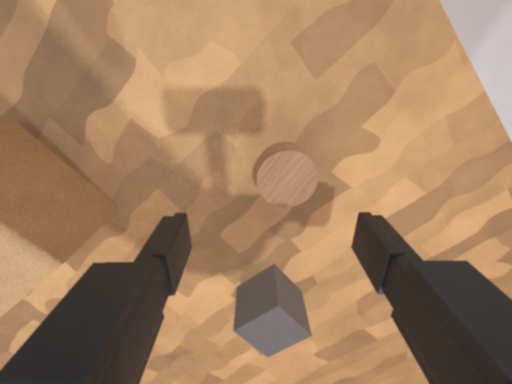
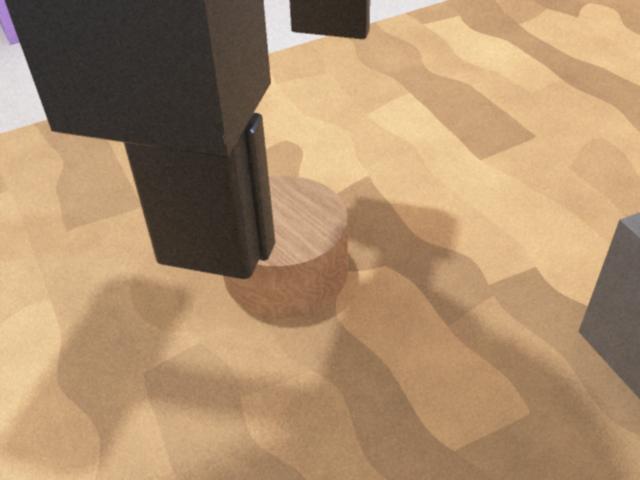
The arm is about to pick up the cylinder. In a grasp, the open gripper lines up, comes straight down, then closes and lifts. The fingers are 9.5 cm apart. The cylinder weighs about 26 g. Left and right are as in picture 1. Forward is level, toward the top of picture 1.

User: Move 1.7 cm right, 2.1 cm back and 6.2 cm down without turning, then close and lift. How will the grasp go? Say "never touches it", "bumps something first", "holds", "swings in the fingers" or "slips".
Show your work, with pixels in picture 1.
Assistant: Open fingertips: [230, 209] and [342, 208]
Their height above the table: 1.7 cm
Way in: clear.
The fingers overlap it by 0.9 cm from their tips.
They meet a corner or a slope.
That's too steep for friction to hold.
Answer: slips

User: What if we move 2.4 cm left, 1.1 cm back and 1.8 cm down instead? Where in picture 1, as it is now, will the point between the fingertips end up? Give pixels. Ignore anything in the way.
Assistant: [233, 229]

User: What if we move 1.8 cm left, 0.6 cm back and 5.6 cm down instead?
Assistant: [244, 196]

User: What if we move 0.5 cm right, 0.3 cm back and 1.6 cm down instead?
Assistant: [277, 220]

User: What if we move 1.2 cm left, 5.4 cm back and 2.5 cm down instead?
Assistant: [252, 270]

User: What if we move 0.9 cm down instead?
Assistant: [271, 222]

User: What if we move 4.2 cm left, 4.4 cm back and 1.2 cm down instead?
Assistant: [209, 273]

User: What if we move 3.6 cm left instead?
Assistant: [209, 231]
